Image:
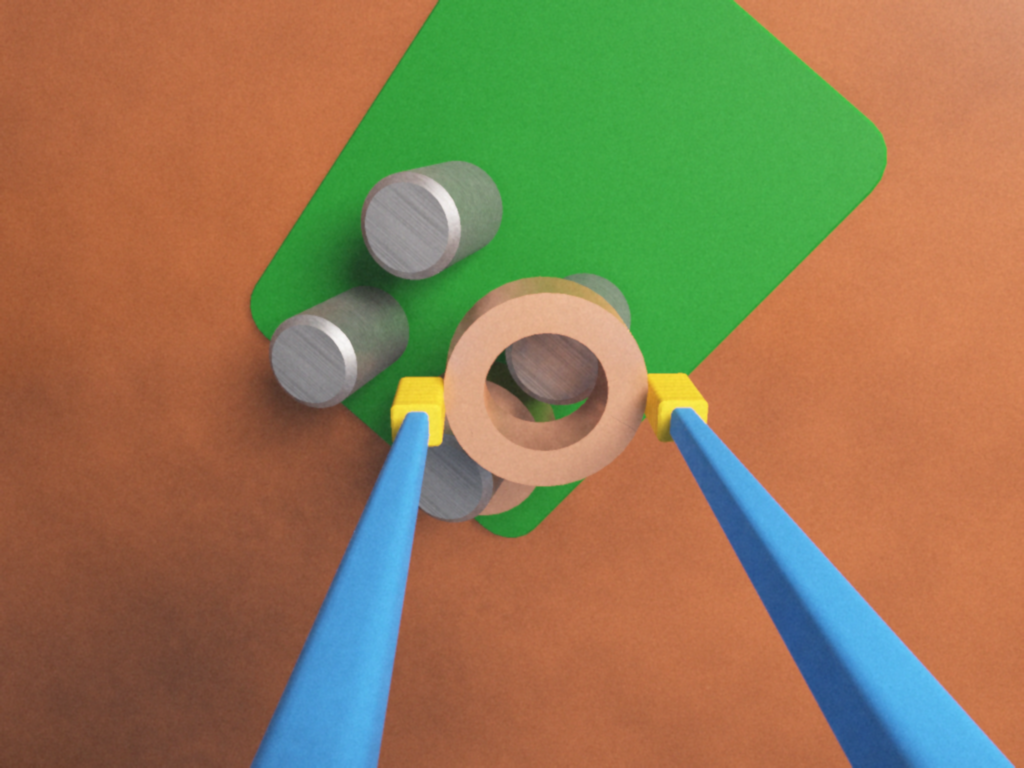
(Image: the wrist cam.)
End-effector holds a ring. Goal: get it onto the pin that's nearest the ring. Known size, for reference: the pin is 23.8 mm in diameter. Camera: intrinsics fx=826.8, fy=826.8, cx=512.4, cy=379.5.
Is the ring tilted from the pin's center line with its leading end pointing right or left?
left

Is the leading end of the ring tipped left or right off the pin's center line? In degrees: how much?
left, 18 degrees

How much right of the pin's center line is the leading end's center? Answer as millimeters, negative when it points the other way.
-1.1

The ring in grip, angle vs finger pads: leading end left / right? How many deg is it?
0 degrees
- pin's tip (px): (554, 357)
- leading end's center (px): (540, 369)
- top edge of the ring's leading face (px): (542, 276)
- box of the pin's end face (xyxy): [511, 314, 599, 399]
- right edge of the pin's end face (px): (599, 361)
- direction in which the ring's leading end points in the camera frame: [-0.03, -0.32, 0.95]
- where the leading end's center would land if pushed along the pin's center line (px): (550, 357)
